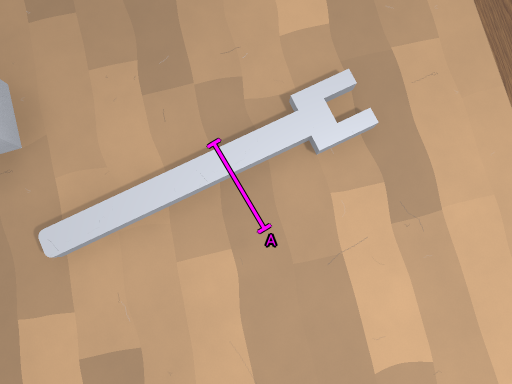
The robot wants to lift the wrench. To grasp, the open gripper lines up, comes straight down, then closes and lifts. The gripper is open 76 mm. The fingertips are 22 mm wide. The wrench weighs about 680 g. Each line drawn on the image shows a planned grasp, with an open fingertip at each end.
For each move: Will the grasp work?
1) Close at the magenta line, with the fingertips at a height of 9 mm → Yes.
